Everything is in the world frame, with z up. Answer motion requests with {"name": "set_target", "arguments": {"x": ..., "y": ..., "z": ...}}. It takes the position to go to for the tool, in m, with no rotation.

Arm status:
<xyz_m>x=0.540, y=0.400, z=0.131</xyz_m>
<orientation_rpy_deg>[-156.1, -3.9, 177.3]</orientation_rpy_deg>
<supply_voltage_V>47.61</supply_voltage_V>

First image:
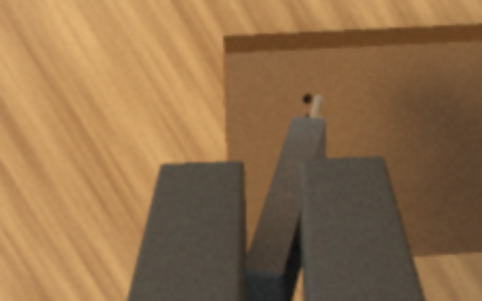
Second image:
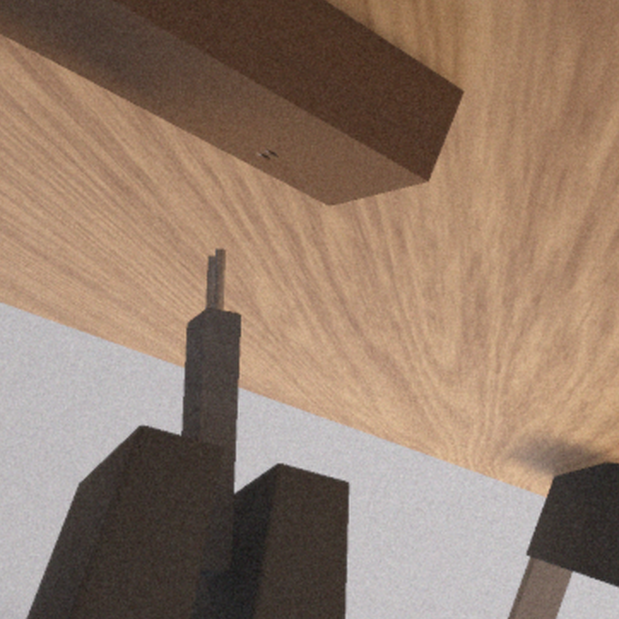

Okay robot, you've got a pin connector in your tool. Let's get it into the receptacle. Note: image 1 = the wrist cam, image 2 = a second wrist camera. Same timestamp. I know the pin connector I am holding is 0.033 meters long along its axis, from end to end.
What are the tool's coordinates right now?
x=0.540, y=0.400, z=0.131
